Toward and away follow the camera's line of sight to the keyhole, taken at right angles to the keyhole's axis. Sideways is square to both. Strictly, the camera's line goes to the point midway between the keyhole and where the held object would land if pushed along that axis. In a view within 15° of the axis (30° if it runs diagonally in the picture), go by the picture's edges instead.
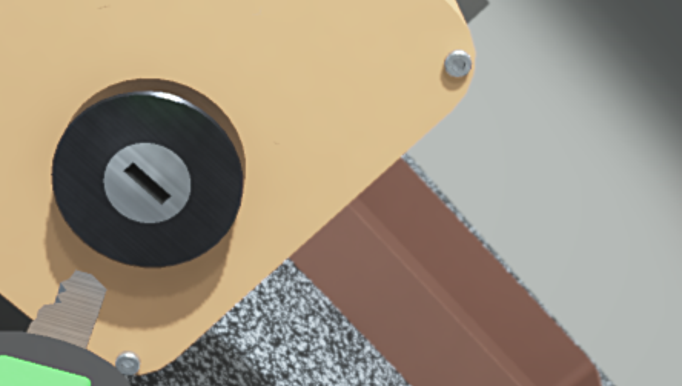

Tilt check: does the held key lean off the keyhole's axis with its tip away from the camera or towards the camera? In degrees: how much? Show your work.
If it were straight, the held key would be seen about 29° from end-on
It's seen about 29° from end-on
Its tail end leans 29 - 29 = 0°
So: 0 deg

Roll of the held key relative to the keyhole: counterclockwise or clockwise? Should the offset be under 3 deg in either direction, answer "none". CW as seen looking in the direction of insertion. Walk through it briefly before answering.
Across its tip, its midline runs from (74, 275) to (90, 279)
Matched to the keyhole, that would run from (76, 272) to (88, 282)
So it's rolled about 27° counterclockwise
So: Counterclockwise

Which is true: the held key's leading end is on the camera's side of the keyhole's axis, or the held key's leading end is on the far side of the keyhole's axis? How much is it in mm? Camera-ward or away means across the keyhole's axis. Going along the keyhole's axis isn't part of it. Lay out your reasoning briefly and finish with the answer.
Tip at (82, 277), keyhole at (147, 183)
Gap along the axis ≈ 19.9 mm
Pushed straight in, it lands at (104, 221)
Its miss has a component of 50.2 px away from the camera
Scale that way ≈ 5.61 px/mm
Offset = 50.2 / 5.61 = 8.9 mm
So: 8.9 mm to the far side
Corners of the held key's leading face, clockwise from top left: (75, 269), (91, 274), (88, 285), (72, 280)
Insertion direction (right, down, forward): [-0.03, -0.38, 0.93]
